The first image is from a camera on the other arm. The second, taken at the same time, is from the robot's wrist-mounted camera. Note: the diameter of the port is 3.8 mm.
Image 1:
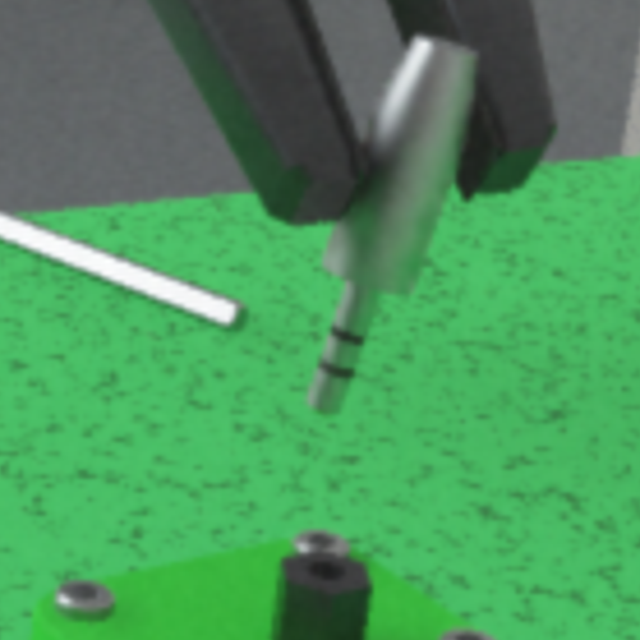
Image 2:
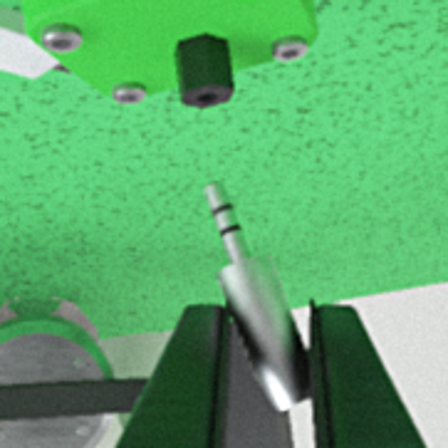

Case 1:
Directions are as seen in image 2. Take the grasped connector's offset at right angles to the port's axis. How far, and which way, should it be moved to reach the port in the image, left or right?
1.2 mm right

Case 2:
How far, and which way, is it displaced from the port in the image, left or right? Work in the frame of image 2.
1.2 mm left

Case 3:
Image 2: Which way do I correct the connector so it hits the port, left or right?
right

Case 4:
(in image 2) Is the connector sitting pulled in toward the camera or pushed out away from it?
Pulled in toward the camera, 3.2 mm.

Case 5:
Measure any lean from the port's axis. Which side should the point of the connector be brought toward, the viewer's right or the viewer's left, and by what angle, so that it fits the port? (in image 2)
The viewer's right, 12°

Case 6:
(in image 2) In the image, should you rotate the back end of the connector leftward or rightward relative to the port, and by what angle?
Leftward, 12°

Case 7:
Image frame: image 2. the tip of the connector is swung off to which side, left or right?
left
